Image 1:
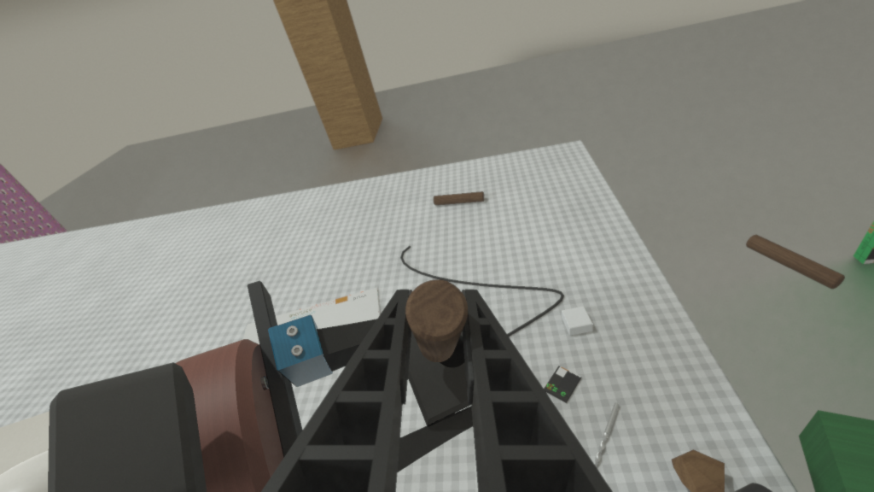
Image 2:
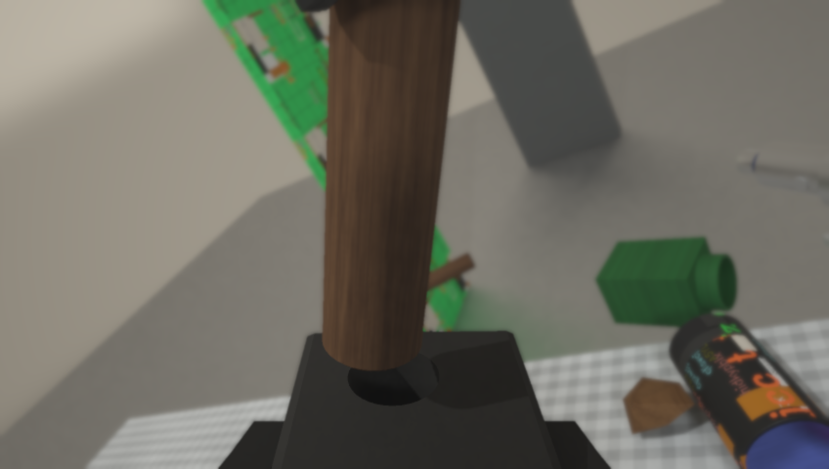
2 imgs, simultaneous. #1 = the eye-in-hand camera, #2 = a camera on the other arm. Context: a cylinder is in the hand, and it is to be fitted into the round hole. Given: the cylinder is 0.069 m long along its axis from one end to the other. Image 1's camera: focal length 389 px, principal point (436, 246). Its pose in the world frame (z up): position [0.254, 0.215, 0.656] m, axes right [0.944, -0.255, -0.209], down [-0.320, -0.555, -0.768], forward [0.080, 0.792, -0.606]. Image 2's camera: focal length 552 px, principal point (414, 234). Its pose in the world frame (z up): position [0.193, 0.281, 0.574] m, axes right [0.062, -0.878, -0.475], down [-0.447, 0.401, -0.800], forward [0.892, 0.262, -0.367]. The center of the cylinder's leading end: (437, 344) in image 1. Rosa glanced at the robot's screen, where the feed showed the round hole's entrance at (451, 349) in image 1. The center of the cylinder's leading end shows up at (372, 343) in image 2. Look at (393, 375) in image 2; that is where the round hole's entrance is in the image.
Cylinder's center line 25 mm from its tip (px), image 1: (437, 335)
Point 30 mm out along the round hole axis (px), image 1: (454, 332)
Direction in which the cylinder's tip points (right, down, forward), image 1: [0.00, 0.35, 0.94]
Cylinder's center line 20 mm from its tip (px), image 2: (381, 210)
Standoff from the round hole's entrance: 9.3 mm
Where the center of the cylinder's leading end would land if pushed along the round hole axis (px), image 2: (373, 397)
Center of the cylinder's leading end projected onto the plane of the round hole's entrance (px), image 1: (437, 348)
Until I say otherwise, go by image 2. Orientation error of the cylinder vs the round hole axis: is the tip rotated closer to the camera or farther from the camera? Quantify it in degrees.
2 deg farther
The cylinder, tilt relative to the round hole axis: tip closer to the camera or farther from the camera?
Farther
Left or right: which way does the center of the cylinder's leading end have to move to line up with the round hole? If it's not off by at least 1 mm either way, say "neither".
Right
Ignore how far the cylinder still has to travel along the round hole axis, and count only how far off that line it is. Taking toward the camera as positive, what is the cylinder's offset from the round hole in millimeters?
5.1 mm
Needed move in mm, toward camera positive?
-5.1 mm
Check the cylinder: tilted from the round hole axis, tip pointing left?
Yes
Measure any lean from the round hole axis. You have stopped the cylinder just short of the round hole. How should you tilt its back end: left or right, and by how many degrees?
Left, 5°
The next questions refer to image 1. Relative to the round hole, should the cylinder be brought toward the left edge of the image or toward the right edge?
It should be brought toward the right edge.
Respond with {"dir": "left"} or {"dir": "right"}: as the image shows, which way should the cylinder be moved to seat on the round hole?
{"dir": "right"}
